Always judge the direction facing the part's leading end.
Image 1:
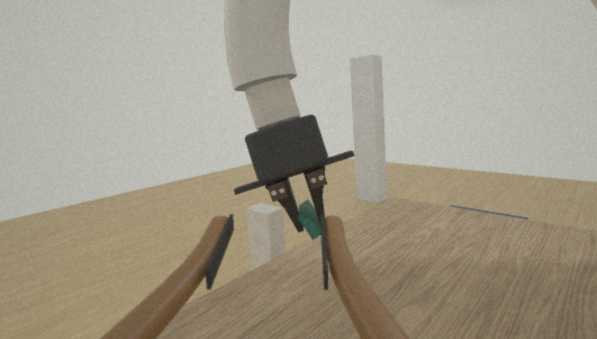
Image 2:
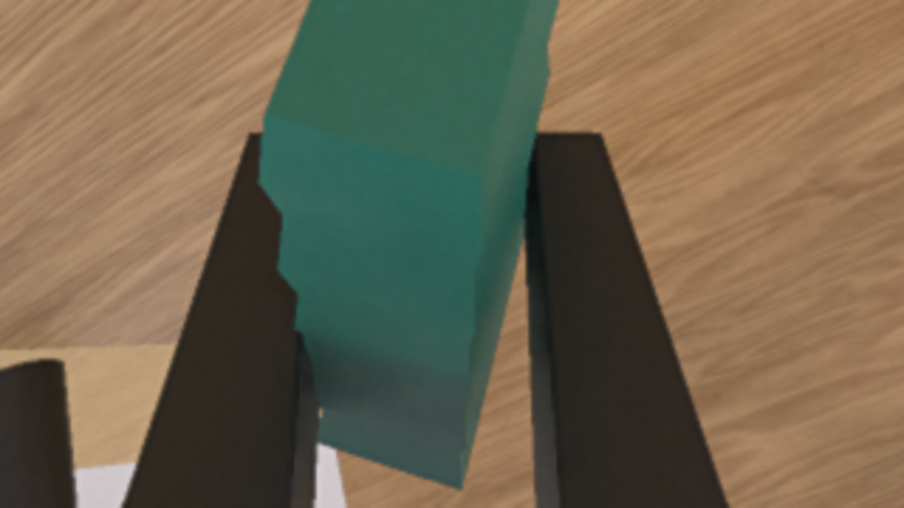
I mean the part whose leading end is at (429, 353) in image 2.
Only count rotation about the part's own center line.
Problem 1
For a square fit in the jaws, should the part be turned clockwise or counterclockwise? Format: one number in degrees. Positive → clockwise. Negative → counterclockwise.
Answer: 16
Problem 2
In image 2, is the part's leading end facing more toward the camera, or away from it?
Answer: away
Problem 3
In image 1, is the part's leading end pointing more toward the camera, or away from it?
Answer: toward
